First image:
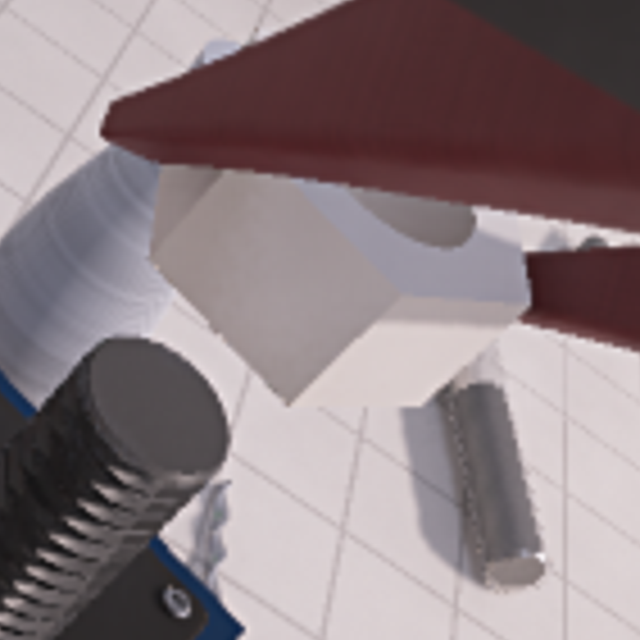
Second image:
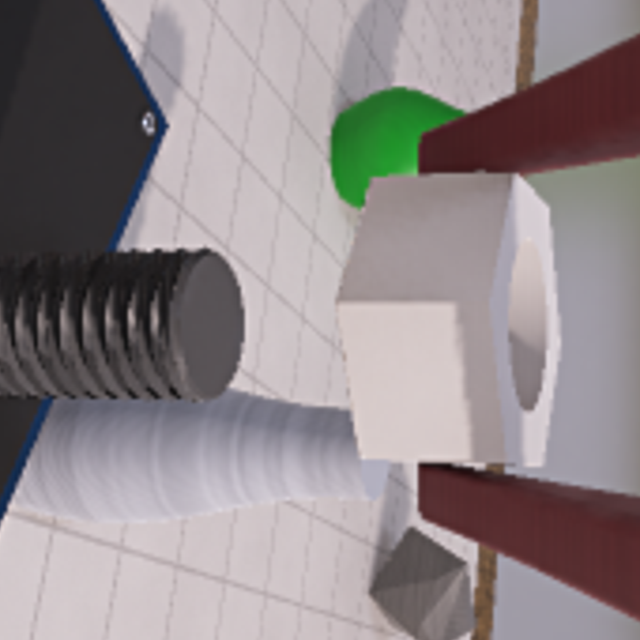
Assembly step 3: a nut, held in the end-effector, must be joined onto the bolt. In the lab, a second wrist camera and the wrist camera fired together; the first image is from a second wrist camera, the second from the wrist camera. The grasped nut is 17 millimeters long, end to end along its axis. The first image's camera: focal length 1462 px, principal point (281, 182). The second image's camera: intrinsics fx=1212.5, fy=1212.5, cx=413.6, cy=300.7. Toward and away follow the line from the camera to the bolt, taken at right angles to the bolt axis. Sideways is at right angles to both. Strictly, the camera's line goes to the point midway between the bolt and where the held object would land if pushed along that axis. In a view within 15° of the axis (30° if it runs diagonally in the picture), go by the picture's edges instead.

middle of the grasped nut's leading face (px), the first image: (289, 273)
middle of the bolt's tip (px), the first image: (161, 403)
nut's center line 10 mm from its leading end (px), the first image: (348, 210)
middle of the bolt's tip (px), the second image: (214, 325)
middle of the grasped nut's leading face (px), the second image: (390, 325)
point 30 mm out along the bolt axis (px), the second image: (442, 325)
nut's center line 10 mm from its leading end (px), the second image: (471, 325)
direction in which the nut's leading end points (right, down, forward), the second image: [-0.95, 0.01, 0.31]
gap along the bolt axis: 23.8 mm
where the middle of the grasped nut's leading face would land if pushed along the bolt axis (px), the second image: (210, 325)
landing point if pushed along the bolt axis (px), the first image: (161, 410)

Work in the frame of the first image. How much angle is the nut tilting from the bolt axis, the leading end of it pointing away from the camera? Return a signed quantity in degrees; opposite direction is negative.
+1

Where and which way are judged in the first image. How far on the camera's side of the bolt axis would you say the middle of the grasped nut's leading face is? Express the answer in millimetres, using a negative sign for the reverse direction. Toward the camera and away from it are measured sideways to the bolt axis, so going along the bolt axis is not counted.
+0.9

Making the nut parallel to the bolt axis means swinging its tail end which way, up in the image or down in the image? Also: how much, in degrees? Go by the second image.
0°

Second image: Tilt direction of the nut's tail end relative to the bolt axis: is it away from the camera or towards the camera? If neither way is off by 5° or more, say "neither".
neither
